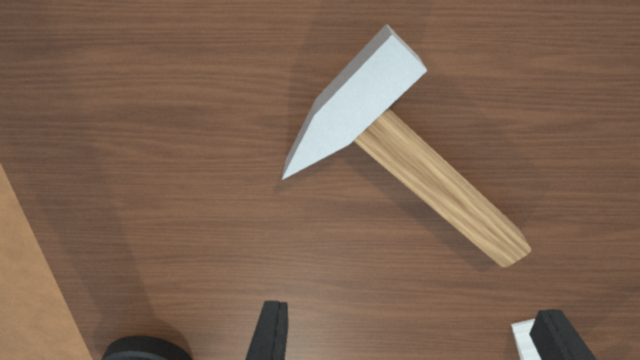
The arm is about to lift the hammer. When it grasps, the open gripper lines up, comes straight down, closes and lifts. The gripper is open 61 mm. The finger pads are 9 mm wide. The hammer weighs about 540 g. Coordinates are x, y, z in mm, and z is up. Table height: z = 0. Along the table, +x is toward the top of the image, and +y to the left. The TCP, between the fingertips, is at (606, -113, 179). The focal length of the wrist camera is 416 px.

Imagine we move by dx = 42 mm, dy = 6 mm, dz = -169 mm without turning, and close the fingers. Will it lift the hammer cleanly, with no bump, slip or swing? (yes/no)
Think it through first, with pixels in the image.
Open fingertips: (303, 12) and (416, 14)
Their height above the table: 9 mm
Way in: clear.
Between the pads: nothing. They close 2 mm to the side of it.
Answer: no

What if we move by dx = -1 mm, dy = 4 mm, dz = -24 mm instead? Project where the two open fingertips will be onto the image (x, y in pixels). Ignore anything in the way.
(283, 253) and (486, 259)

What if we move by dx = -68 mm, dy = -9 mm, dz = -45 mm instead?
(325, 339) and (468, 343)

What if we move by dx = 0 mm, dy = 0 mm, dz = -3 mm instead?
(289, 302) and (528, 309)

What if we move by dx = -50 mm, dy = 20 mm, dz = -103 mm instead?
(271, 221) and (387, 224)

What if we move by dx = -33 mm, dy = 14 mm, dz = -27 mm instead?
(258, 314) and (433, 320)

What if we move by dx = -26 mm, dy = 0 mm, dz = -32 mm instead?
(299, 292) and (475, 297)
